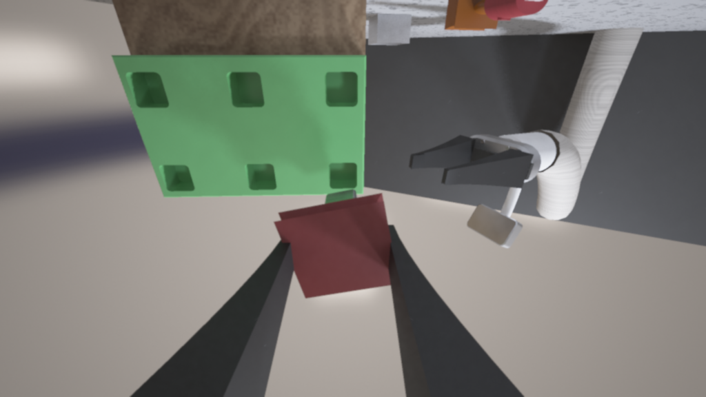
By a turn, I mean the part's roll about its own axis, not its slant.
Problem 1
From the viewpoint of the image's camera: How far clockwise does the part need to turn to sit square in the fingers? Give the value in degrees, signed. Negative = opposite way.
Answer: 12.1
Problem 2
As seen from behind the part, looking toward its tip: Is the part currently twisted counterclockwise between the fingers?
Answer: Yes
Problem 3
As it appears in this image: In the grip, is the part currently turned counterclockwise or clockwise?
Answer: Counterclockwise
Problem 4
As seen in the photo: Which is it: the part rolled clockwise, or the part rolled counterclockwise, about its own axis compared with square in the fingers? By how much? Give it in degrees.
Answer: Counterclockwise, 12.1 deg
